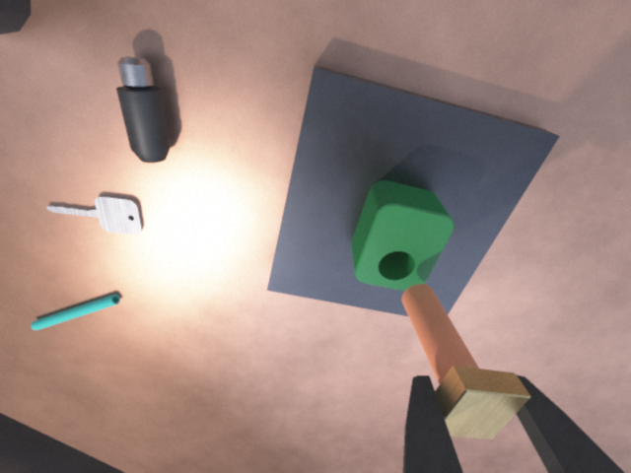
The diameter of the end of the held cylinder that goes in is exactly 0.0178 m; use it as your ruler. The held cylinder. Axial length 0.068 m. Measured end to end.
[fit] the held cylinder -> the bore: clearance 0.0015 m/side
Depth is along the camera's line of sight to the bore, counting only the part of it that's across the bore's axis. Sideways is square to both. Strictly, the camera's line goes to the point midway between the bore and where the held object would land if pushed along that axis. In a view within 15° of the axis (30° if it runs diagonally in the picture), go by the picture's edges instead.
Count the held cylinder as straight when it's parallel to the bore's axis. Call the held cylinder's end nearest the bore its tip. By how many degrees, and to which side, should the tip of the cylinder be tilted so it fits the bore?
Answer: 6° to the right
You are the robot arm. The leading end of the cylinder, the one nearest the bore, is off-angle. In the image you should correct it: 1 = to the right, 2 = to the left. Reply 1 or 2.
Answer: 1
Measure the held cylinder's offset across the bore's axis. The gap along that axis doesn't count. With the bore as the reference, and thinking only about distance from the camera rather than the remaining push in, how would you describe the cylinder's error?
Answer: Further from the camera than the target
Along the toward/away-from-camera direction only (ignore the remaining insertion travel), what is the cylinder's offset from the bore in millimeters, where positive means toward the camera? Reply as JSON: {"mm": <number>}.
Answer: {"mm": -14.3}
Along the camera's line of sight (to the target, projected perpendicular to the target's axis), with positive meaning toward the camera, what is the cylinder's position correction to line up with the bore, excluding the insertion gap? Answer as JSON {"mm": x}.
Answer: {"mm": 14.3}
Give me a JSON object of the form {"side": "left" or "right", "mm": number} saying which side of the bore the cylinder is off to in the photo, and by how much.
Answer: {"side": "right", "mm": 5.7}
